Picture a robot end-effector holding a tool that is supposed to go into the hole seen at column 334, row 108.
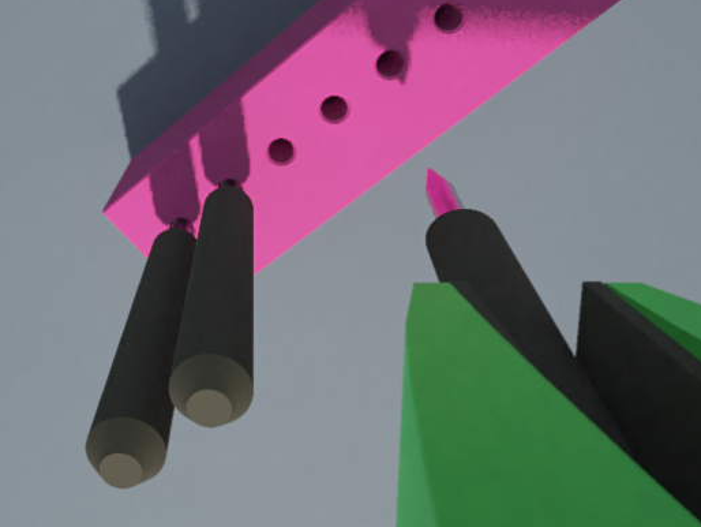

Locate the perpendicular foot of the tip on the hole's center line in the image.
(347, 136)
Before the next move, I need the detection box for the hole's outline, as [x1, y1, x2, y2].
[321, 96, 348, 121]
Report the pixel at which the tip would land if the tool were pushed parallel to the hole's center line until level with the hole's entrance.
(404, 137)
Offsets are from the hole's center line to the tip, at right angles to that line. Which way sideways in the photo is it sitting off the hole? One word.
right
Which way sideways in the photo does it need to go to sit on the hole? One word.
left
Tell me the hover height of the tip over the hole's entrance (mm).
12.1 mm
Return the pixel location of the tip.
(429, 169)
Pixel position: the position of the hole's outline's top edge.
(335, 96)
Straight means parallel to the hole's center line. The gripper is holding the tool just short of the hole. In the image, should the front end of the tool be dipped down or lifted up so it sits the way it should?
down
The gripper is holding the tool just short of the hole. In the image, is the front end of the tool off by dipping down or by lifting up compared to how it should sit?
up
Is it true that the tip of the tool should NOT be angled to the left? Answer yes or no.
no
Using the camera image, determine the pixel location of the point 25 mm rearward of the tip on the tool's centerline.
(494, 306)
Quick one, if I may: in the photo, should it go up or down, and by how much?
Up, 4.8 mm
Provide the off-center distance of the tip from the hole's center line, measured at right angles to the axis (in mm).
12.7 mm
